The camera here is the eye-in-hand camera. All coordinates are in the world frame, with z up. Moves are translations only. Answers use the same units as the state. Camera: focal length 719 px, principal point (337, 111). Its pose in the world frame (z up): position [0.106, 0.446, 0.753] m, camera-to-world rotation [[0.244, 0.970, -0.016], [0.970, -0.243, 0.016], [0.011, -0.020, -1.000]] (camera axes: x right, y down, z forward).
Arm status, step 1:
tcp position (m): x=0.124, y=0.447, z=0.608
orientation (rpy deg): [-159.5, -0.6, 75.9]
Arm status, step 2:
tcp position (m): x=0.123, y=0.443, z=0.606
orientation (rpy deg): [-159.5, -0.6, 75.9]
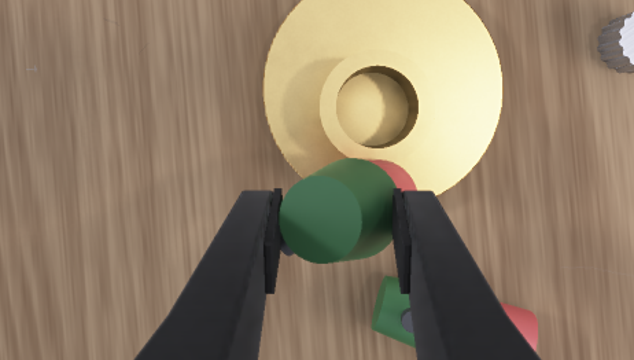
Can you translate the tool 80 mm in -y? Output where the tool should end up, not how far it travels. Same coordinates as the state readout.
x=0.123, y=0.363, z=0.606
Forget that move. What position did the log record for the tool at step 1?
x=0.124, y=0.447, z=0.608
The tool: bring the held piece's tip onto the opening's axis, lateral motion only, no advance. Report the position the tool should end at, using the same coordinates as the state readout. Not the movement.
x=0.101, y=0.448, z=0.606
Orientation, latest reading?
[-159.5, -0.6, 75.9]
